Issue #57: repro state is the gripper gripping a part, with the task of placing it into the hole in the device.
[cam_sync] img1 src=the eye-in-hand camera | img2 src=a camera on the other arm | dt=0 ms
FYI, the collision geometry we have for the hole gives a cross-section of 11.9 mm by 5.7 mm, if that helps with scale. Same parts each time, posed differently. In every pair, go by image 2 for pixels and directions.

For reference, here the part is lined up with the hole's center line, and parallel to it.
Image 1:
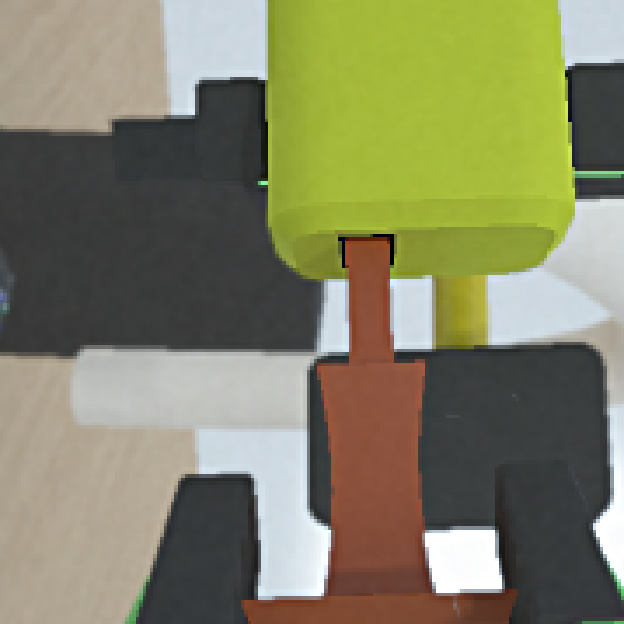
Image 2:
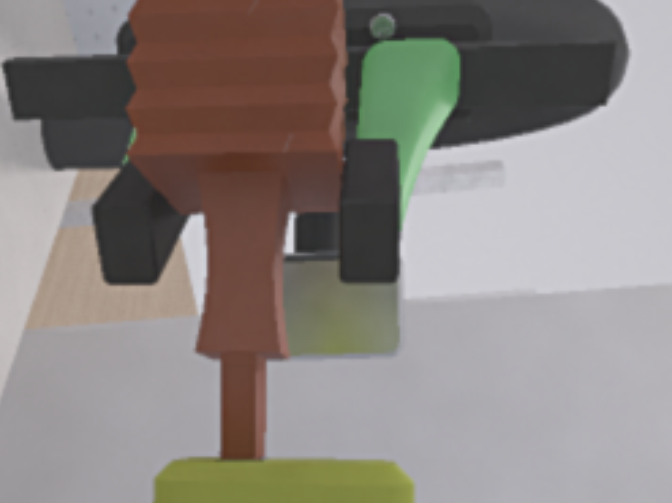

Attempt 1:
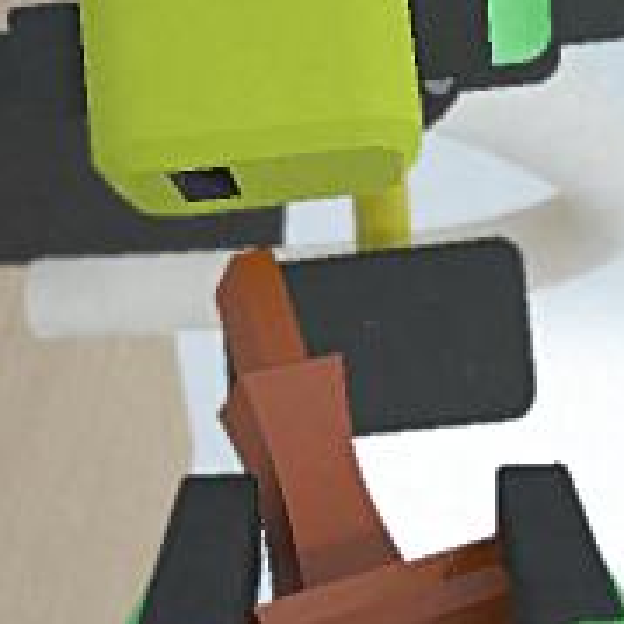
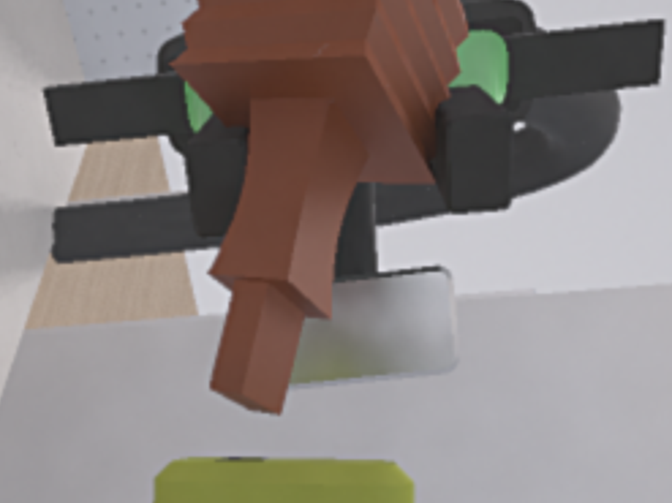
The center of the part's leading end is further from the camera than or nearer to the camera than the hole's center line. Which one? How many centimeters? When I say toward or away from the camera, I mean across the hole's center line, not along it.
1.00 cm nearer
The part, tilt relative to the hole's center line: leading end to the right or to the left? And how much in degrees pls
13° left
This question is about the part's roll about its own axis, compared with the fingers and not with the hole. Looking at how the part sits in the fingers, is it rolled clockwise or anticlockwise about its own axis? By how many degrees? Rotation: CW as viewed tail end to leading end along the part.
19° clockwise
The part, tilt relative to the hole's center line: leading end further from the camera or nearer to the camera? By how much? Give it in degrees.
7° nearer
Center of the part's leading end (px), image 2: (246, 403)
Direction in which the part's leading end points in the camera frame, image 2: [-0.23, 0.97, -0.11]
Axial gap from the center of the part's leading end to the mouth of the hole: 0.69 cm

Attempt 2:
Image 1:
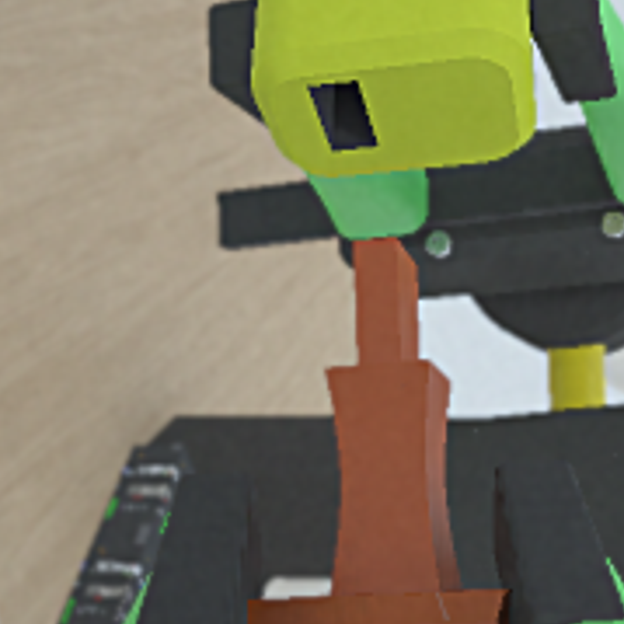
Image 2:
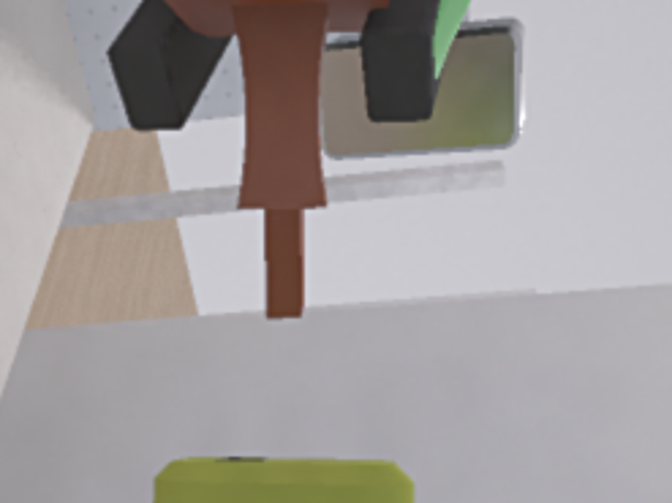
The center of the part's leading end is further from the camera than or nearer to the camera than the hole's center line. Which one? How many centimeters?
0.02 cm nearer
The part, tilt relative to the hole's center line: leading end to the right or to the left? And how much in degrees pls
2° right
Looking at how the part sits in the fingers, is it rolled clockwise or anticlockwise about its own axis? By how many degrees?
13° anticlockwise
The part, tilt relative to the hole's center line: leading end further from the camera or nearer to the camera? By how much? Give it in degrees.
15° further
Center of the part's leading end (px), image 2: (286, 312)
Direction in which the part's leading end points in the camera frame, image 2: [0.02, 0.96, 0.29]
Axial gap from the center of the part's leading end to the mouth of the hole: 1.87 cm
